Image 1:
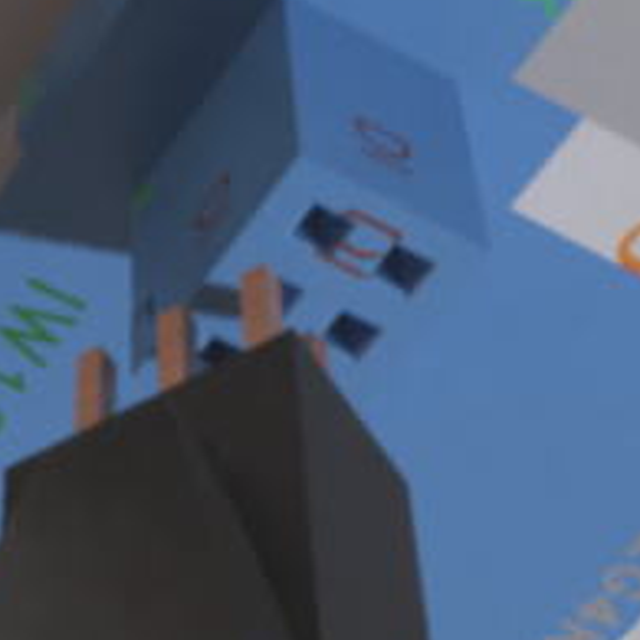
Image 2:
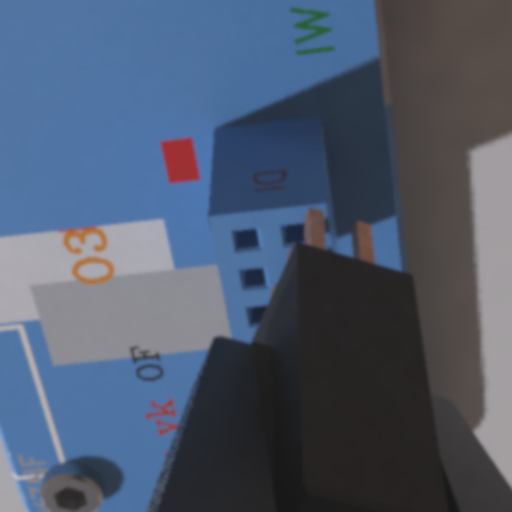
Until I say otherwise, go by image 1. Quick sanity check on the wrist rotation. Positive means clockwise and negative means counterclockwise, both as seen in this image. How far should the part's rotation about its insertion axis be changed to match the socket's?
-27.2°

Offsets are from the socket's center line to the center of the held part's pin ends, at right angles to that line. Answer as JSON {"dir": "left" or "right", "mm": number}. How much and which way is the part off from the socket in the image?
{"dir": "left", "mm": 4}

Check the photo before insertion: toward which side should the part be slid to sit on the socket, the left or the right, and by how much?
The right, 4 mm

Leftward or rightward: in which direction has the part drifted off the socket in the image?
Leftward
